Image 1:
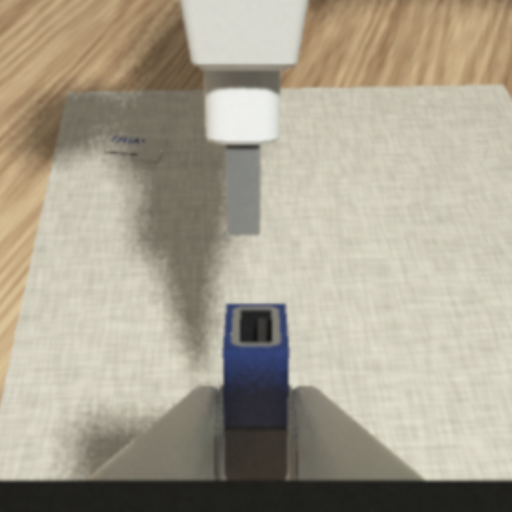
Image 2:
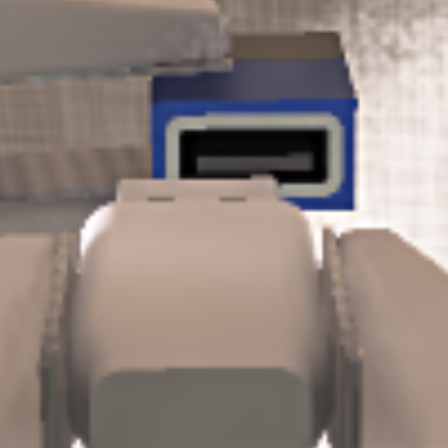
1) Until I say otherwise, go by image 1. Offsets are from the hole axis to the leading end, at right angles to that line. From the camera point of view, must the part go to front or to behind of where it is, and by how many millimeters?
To behind, 4.9 mm
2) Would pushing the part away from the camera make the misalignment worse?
No
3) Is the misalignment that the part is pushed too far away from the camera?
No
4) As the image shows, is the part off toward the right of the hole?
No
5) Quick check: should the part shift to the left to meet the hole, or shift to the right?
It should shift to the right.
